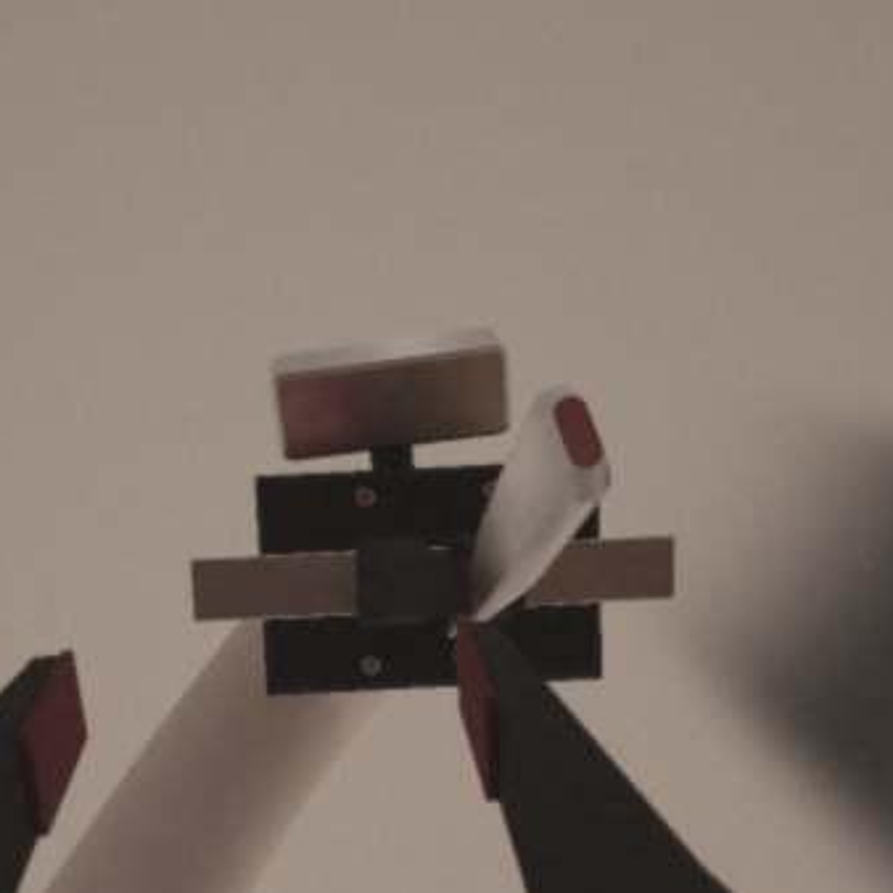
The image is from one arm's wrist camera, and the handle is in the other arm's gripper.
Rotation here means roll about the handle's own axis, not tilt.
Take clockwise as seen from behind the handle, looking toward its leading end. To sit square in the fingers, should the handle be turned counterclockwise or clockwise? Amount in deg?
counterclockwise, 16 degrees

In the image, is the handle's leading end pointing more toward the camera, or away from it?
toward

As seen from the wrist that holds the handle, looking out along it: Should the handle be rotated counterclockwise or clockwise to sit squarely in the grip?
counterclockwise
